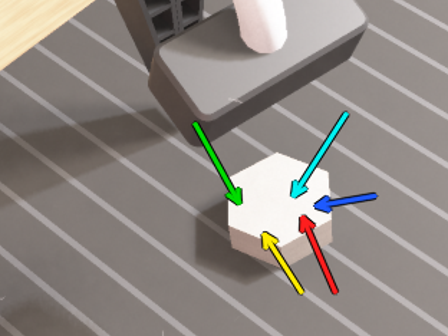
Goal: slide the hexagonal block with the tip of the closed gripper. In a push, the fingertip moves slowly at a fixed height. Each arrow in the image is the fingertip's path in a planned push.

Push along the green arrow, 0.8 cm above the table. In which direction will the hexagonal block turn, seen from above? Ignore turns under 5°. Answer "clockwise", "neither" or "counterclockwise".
counterclockwise
